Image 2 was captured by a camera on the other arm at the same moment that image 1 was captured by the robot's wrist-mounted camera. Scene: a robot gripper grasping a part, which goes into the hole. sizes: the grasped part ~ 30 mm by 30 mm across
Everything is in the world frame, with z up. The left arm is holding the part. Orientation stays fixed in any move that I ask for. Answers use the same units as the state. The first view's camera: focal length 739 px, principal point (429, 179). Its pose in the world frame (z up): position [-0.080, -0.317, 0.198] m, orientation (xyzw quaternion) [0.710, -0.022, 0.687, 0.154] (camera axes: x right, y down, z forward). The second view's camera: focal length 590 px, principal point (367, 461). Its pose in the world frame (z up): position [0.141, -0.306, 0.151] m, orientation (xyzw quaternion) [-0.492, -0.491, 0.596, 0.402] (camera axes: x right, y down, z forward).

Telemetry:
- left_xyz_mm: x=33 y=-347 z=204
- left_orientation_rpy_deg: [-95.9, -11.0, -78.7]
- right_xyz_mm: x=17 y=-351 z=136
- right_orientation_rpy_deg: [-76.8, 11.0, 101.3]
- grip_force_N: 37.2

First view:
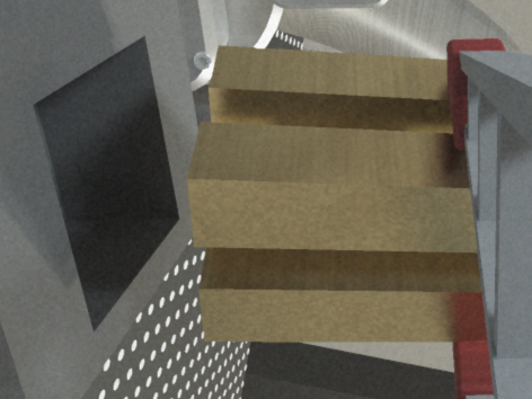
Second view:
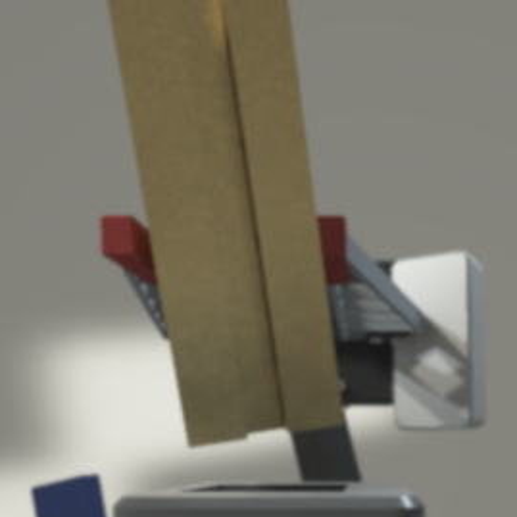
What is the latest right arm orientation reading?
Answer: [-76.8, 11.0, 101.3]
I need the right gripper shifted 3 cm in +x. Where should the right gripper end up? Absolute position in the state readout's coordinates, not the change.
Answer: x=47 y=-351 z=136
